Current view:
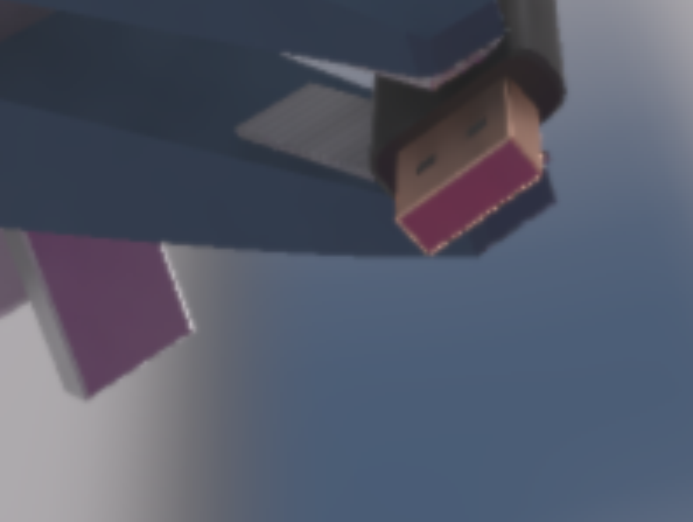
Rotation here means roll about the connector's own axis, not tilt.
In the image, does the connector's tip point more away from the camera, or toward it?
toward
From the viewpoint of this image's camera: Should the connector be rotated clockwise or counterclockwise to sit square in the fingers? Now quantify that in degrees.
clockwise, 23 deg
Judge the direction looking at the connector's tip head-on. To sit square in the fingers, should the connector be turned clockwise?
yes
